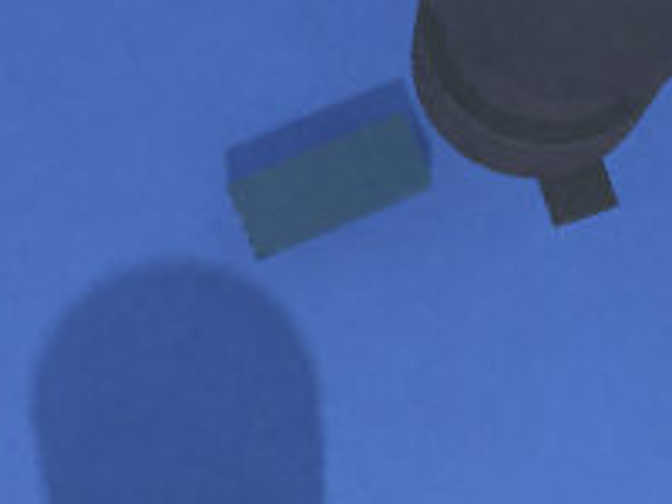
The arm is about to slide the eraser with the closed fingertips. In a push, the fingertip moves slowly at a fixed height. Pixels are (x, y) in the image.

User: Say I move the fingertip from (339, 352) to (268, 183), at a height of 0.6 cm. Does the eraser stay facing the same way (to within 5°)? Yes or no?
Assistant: No
